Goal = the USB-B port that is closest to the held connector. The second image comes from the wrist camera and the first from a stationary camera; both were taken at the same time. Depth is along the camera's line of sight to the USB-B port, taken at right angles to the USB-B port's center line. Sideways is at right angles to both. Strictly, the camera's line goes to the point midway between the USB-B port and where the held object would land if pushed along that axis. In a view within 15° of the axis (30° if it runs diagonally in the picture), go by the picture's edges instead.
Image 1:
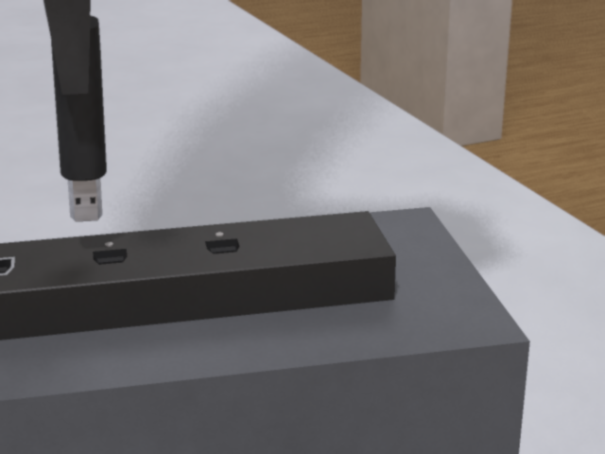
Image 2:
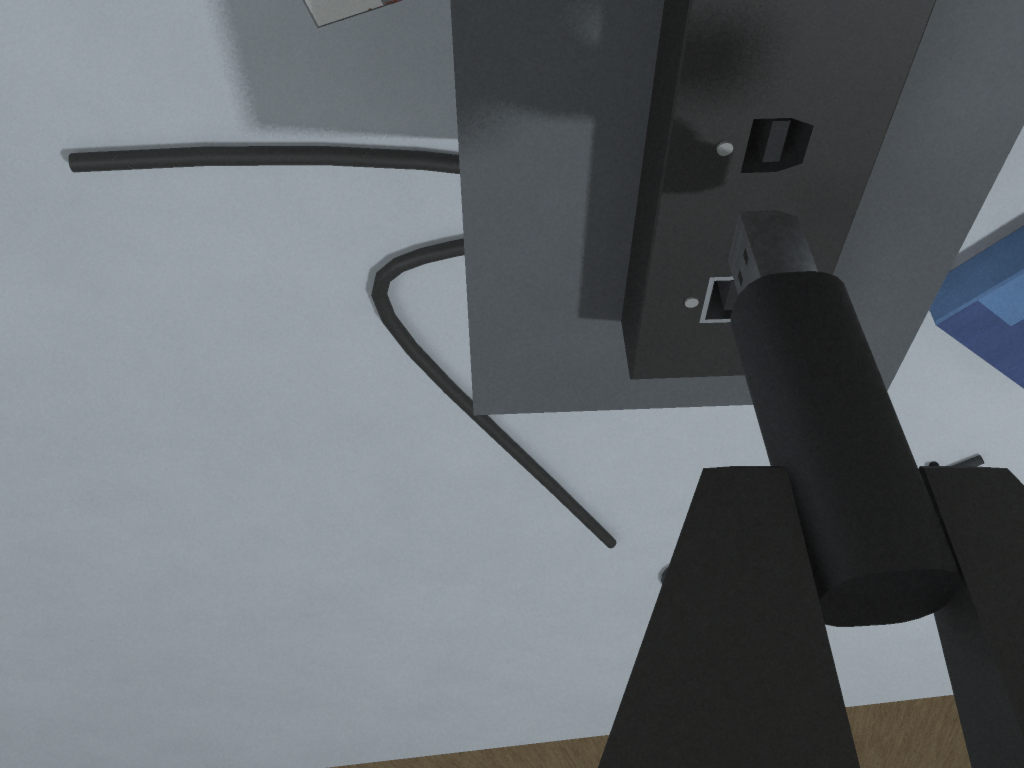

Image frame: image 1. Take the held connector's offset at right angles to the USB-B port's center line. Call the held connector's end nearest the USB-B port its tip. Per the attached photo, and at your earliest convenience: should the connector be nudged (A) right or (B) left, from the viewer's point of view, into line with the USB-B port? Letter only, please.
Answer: A

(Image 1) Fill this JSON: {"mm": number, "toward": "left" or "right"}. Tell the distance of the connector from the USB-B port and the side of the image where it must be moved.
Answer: {"mm": 5.0, "toward": "right"}

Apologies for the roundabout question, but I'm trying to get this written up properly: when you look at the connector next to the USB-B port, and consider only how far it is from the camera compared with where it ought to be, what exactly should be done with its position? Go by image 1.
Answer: Move it closer to the camera

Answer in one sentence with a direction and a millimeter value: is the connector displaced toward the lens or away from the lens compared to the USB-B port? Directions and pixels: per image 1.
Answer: It is displaced 3.1 mm away from the lens.

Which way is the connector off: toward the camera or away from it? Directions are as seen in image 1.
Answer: Away from the camera, 3.1 mm.

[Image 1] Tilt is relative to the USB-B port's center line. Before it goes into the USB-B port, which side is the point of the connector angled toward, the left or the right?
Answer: It's angled toward the left.

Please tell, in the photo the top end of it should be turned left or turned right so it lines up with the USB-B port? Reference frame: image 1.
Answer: left

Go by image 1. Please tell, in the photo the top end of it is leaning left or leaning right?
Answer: right
